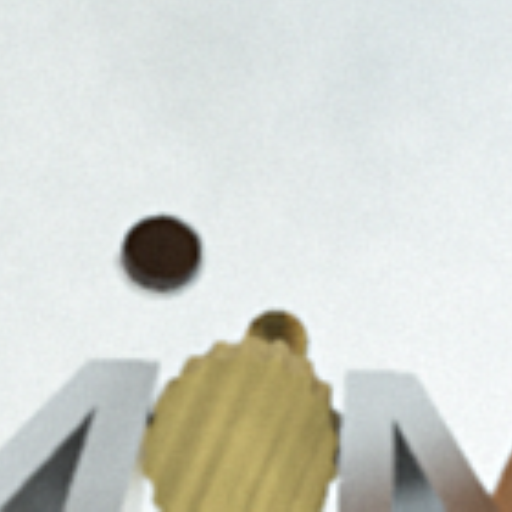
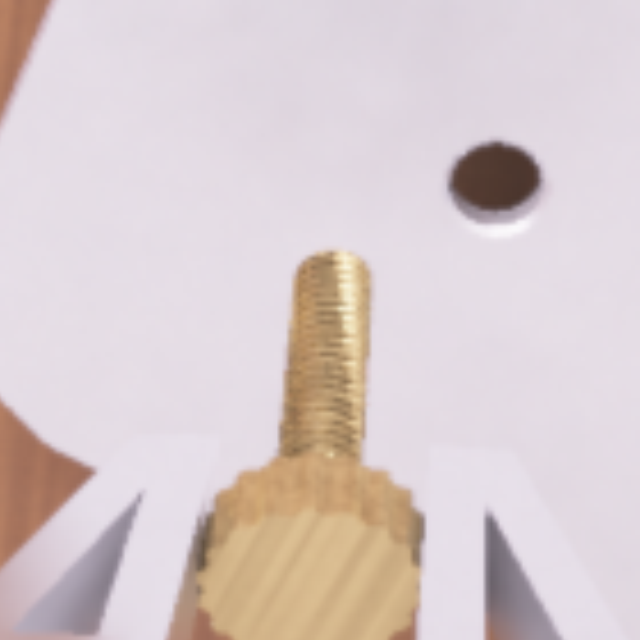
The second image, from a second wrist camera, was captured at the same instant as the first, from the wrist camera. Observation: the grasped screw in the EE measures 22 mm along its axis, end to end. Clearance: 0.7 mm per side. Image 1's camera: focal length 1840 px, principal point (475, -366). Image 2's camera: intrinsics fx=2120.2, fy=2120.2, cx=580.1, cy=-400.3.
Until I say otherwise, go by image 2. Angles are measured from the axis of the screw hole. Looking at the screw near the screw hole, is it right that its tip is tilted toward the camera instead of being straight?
Yes

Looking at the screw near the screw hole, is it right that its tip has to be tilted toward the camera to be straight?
No

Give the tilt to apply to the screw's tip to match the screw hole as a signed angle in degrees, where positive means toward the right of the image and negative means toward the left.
+2°

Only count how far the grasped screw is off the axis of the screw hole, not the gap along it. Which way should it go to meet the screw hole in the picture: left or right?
Right

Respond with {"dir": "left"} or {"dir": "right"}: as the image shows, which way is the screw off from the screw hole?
{"dir": "left"}

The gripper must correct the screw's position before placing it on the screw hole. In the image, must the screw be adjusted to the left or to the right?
To the right
